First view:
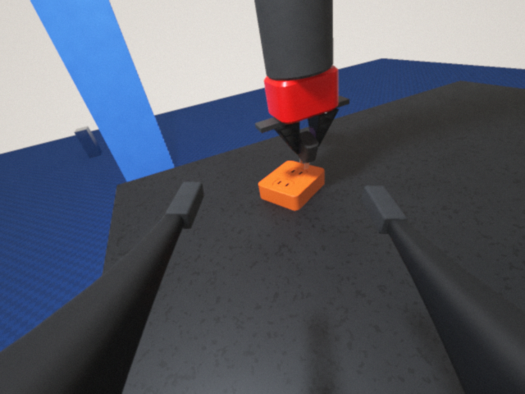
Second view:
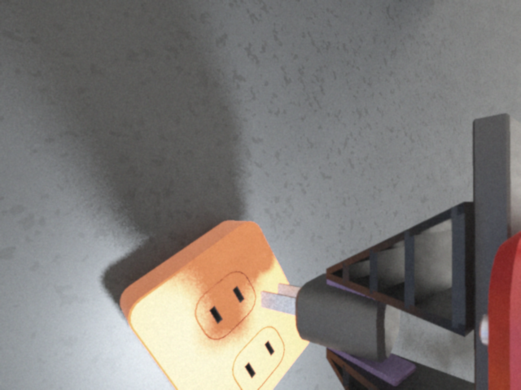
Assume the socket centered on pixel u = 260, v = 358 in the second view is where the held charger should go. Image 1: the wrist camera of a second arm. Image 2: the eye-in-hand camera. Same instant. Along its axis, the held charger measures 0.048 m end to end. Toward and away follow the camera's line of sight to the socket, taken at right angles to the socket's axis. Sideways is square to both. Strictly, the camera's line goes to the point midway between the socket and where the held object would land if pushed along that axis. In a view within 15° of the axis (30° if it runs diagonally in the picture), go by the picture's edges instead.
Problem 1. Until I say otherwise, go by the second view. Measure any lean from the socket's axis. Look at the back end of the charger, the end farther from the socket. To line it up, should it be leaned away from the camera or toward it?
Toward it

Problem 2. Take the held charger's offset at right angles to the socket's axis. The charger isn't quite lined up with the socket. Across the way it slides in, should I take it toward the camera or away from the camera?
away

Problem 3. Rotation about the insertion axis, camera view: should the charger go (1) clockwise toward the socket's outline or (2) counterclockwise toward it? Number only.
2

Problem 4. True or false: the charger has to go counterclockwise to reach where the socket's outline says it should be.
True.

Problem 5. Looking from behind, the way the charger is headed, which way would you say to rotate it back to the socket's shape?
Counterclockwise.

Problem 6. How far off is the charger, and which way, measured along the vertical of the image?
24.6 mm toward the top

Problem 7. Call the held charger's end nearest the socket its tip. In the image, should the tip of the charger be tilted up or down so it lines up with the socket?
up

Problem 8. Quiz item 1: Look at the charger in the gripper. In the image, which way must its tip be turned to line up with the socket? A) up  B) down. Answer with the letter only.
A
